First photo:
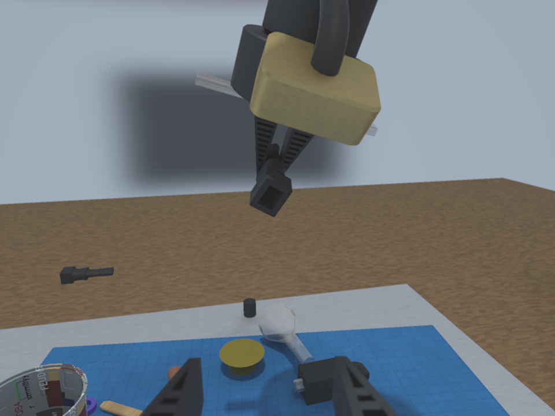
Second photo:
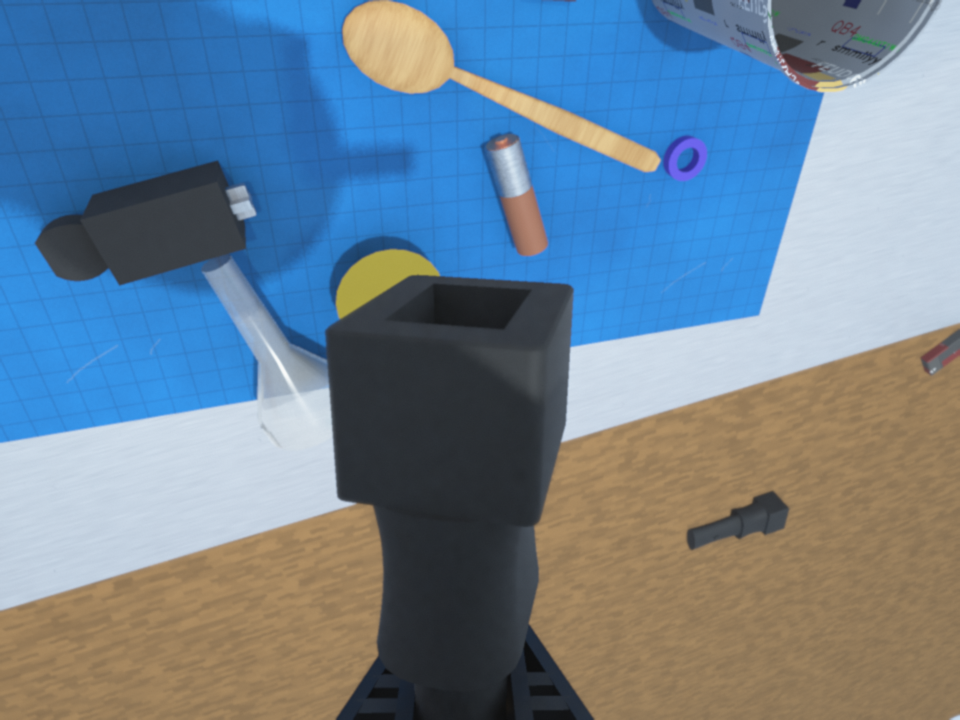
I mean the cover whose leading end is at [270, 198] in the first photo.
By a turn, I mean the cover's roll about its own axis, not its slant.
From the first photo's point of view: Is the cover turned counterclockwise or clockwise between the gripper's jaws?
clockwise

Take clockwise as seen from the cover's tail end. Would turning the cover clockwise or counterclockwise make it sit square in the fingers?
clockwise

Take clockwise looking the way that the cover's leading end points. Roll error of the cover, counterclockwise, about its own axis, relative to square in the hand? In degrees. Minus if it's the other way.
15

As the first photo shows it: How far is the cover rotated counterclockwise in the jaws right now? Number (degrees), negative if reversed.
-15
